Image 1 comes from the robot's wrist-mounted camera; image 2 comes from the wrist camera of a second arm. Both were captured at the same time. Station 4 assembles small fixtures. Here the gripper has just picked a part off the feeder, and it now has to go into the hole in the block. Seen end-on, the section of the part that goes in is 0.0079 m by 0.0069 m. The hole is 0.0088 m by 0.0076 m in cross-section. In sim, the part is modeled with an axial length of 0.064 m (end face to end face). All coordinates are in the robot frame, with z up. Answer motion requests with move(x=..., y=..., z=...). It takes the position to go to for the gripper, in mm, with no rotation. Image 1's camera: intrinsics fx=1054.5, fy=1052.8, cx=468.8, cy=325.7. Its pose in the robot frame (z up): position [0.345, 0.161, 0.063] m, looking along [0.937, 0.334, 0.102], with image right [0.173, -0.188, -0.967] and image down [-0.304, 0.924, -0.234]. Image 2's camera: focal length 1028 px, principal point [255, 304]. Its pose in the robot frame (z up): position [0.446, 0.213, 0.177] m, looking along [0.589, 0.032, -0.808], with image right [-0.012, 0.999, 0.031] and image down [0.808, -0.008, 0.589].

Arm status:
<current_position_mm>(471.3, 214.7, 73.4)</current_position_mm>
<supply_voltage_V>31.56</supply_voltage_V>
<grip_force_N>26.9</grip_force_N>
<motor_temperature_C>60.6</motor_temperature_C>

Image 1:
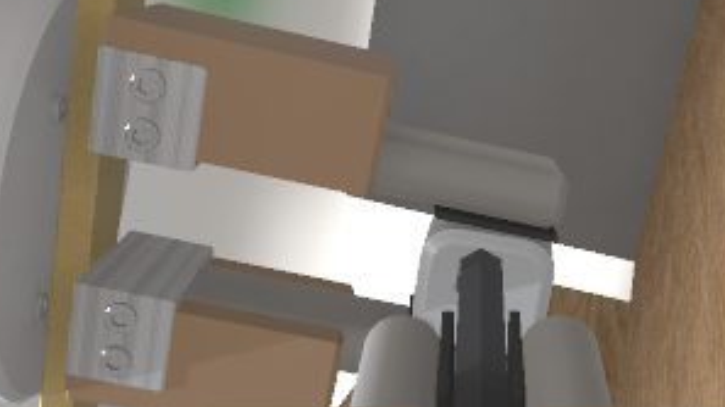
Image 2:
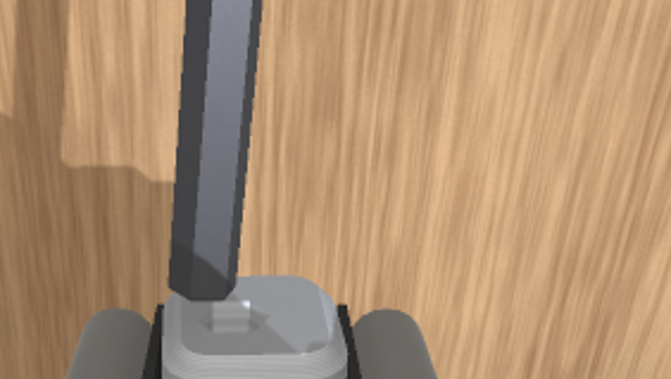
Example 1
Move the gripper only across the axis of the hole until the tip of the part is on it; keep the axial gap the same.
move(x=471.3, y=218.2, z=73.2)
